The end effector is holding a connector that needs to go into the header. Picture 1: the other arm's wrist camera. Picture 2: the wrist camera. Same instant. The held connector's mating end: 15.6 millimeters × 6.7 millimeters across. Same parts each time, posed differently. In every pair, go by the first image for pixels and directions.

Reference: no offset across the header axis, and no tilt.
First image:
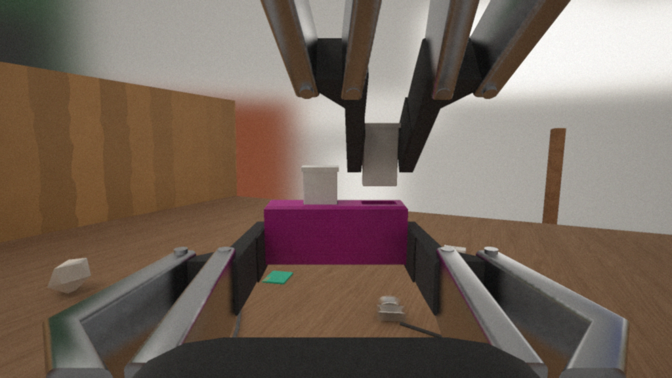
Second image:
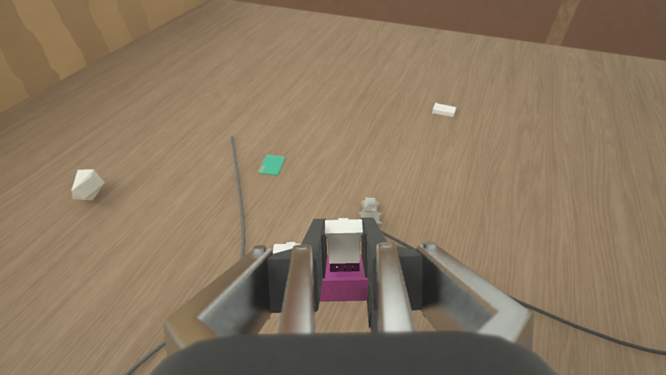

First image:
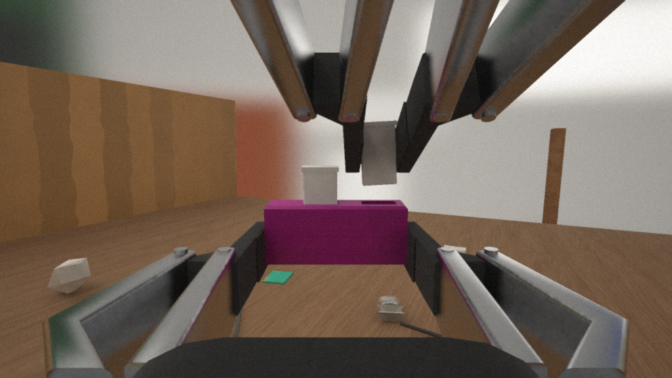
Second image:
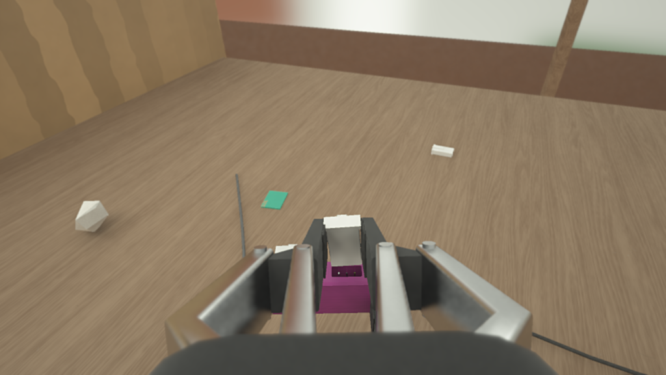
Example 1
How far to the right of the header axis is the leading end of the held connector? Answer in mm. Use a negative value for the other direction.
0.0
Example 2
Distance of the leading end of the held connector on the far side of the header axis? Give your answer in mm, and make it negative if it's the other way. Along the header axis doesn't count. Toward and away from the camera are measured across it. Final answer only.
-0.3

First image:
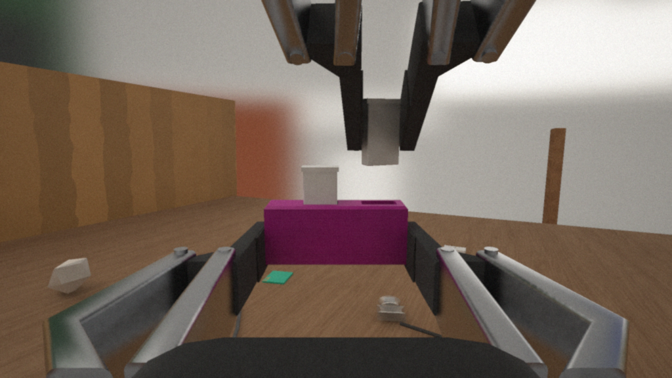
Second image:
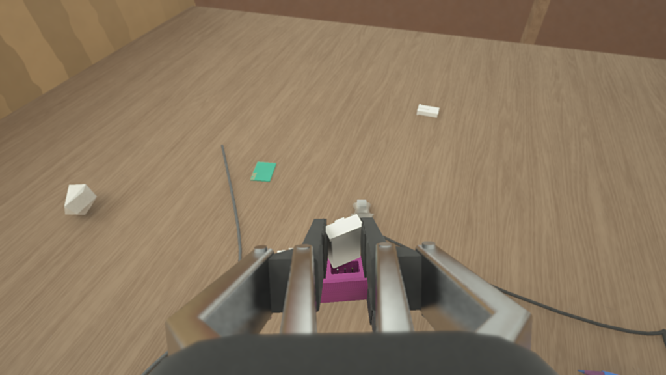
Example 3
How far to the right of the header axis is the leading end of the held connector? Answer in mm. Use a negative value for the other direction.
+0.2
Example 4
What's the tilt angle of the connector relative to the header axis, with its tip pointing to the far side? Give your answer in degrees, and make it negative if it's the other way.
0
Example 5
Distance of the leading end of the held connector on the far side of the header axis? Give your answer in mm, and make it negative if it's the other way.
-4.4

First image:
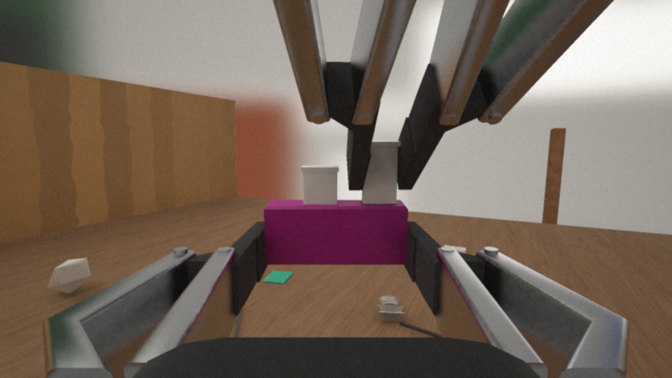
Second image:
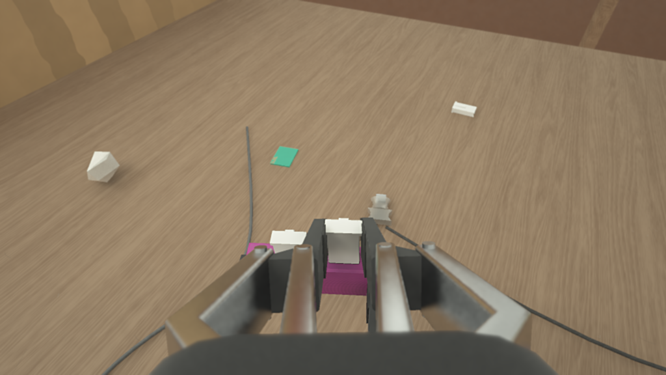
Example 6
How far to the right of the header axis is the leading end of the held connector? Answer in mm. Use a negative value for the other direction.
0.0
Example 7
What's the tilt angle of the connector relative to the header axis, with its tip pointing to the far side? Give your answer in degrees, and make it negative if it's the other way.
0
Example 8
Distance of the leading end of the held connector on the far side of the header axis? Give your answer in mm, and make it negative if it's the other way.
-0.2

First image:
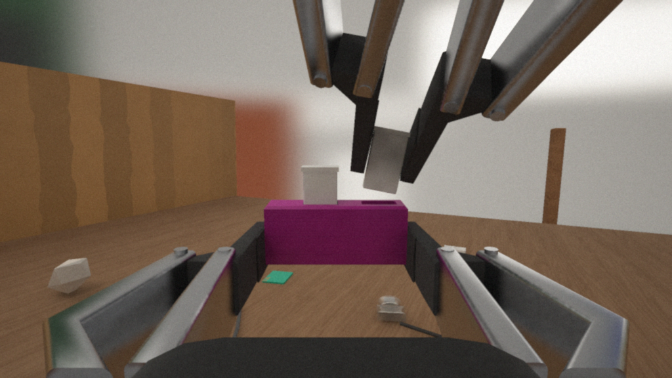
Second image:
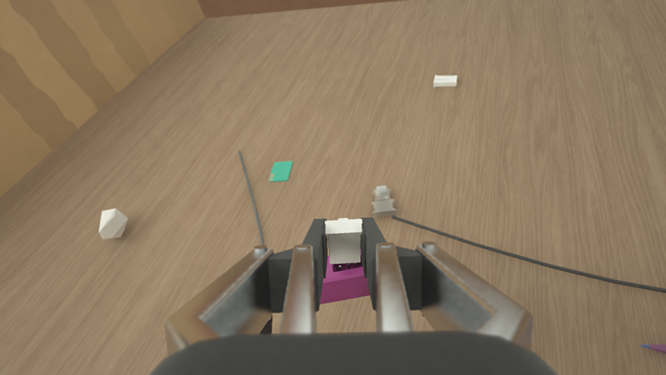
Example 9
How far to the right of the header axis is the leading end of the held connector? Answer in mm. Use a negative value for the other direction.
0.0
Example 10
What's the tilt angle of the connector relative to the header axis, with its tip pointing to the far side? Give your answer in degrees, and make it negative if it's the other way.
-2
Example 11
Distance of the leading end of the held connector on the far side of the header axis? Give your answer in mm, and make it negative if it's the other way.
+0.2

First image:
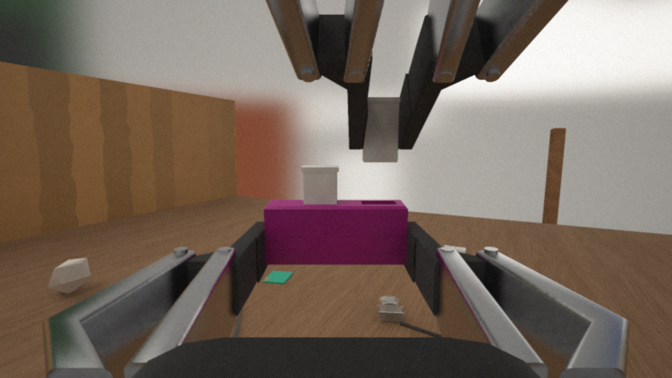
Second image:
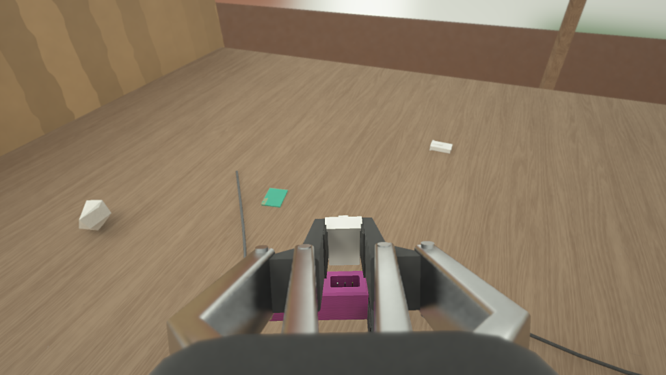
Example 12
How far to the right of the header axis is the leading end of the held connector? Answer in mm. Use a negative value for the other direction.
0.0
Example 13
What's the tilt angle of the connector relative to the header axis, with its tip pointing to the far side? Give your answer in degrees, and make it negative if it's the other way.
0
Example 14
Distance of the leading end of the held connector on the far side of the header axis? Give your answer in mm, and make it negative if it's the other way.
0.0
